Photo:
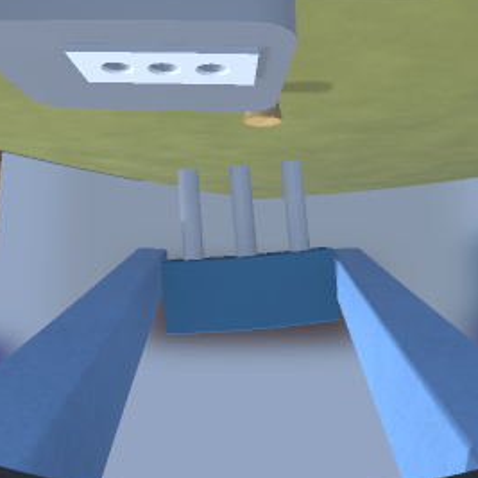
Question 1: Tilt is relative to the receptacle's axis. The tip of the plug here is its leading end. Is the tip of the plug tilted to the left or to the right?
The tip is tilted to the left.

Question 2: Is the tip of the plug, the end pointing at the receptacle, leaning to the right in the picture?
No

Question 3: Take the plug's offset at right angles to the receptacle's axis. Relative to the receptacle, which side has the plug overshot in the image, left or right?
Right

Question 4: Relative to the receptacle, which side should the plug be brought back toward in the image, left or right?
Left

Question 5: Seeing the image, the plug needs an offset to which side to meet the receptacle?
The left
